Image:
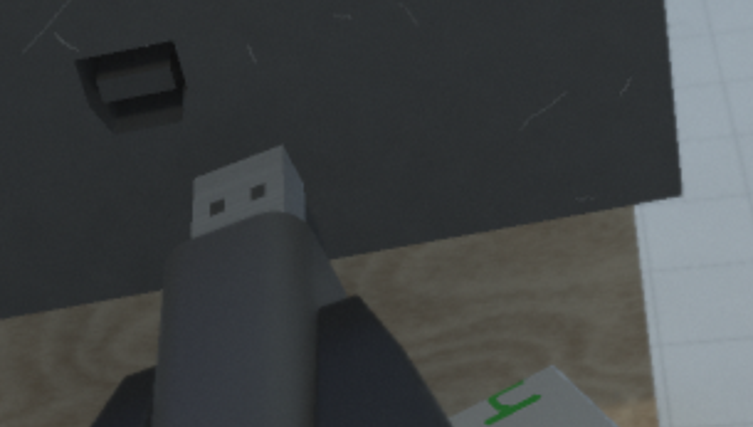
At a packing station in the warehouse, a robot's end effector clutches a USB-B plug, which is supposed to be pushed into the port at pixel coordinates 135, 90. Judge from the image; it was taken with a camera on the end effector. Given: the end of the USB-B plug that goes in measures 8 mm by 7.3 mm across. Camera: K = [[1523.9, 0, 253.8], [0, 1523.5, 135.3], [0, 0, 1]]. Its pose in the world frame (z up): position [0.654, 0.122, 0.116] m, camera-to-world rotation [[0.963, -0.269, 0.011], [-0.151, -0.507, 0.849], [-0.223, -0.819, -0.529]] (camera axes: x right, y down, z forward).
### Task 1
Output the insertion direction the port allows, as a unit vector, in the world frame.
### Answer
[0.16, 0.99, 0.00]
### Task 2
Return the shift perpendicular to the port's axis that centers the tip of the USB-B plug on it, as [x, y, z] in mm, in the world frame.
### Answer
[-8.3, 1.3, 9.0]
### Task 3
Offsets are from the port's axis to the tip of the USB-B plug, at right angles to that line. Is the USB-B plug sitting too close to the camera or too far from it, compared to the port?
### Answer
Too far
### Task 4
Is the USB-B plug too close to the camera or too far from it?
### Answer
Too far
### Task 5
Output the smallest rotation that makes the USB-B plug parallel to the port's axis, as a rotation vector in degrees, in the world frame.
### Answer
[0, 0, 0]
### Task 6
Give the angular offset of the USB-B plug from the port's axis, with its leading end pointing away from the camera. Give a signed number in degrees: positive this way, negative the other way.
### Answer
0
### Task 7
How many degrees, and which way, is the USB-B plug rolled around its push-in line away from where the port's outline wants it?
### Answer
12° counterclockwise.
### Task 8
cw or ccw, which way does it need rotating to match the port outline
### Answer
cw
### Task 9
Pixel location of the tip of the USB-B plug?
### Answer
[256, 192]
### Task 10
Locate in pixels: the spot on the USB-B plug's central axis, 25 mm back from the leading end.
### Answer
[257, 397]
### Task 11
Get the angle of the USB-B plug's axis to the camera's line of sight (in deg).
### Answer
35°
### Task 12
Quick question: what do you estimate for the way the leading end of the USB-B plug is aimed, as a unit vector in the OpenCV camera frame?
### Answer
[0.00, -0.54, 0.84]
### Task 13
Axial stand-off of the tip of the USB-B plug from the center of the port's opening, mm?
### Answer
5.3 mm
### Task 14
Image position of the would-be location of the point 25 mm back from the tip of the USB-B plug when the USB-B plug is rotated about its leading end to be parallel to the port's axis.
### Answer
[257, 397]
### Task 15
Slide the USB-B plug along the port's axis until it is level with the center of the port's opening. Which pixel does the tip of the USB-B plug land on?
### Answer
[256, 158]
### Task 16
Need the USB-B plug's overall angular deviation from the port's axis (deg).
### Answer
0°
